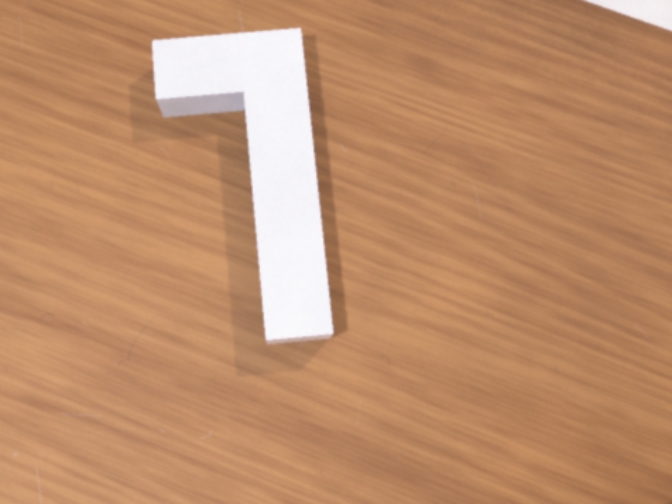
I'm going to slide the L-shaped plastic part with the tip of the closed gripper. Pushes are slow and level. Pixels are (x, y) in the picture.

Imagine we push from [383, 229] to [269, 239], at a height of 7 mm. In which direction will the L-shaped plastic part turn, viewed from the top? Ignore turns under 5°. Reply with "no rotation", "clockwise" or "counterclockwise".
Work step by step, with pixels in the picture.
In the picture, it goes mostly left.
The center of mass is at [265, 160].
The push's line passes below the center of mass.
Pushing left, below the center of mass, turns it clockwise.
Answer: clockwise
